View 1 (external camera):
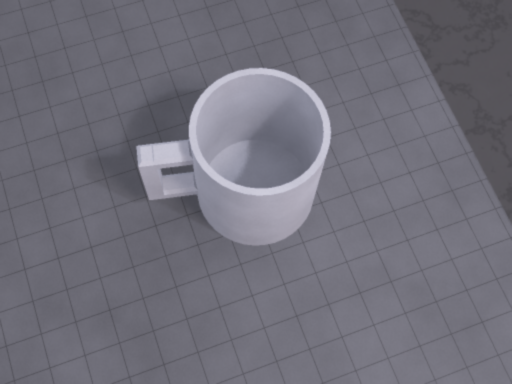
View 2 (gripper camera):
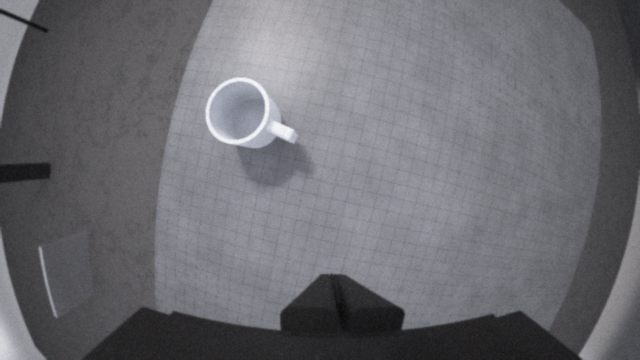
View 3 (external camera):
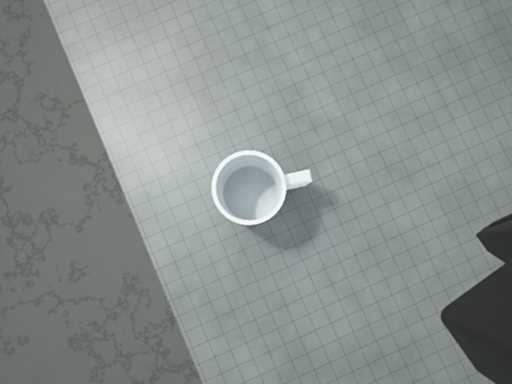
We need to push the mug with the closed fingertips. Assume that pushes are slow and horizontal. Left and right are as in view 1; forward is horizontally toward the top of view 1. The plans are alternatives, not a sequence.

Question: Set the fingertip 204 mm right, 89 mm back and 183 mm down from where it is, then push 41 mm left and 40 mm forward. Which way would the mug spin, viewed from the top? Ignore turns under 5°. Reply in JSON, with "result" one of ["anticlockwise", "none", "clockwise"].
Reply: {"result": "anticlockwise"}

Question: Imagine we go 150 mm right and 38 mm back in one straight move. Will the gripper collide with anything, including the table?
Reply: No.

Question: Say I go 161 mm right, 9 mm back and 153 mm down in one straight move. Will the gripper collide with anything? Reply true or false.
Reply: true
